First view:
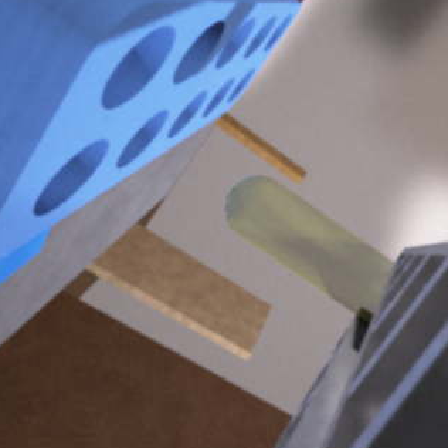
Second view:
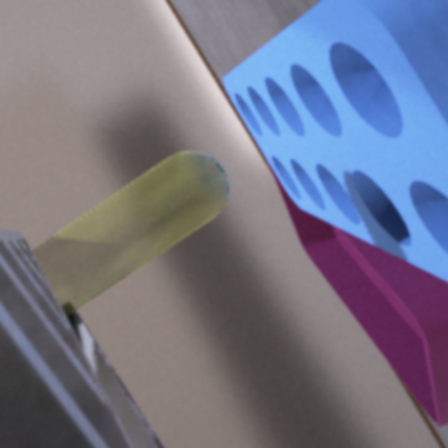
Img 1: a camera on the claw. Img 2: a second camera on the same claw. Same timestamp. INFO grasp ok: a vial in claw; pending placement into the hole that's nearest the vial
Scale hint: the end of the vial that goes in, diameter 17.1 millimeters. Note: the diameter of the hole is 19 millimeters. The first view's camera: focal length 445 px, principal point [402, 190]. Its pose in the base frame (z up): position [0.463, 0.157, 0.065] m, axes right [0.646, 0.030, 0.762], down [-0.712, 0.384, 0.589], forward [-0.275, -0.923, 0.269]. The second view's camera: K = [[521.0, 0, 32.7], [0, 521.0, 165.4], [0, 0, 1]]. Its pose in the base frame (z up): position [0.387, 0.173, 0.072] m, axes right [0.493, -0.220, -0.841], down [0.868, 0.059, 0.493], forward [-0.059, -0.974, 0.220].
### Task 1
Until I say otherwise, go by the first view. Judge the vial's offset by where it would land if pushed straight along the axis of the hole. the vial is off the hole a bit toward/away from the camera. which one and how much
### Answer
toward, 2.8 mm
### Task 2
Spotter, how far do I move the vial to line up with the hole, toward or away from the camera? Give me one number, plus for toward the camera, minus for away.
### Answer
-2.8 mm
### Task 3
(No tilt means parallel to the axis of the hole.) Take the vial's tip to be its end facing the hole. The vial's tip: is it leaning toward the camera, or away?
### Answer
away
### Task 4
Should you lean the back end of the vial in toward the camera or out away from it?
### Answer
away
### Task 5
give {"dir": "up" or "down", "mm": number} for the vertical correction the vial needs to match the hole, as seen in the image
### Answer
{"dir": "down", "mm": 1.9}
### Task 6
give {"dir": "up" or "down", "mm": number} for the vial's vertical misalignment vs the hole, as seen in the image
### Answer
{"dir": "up", "mm": 1.9}
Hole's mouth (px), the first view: [143, 138]
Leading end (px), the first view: [232, 189]
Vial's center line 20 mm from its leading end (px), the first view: [295, 232]
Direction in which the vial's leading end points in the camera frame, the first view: [-0.81, -0.58, -0.10]
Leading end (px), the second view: [220, 167]
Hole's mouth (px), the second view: [314, 100]
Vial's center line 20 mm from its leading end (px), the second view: [148, 216]
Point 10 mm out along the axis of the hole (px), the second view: [272, 123]
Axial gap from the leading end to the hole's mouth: 24.8 mm
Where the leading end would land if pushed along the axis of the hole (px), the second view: [324, 111]
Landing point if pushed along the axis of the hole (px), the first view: [146, 131]
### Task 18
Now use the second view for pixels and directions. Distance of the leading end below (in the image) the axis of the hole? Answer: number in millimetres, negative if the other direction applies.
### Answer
3.2
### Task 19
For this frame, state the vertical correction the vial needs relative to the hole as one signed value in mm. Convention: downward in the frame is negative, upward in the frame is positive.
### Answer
+3.2 mm
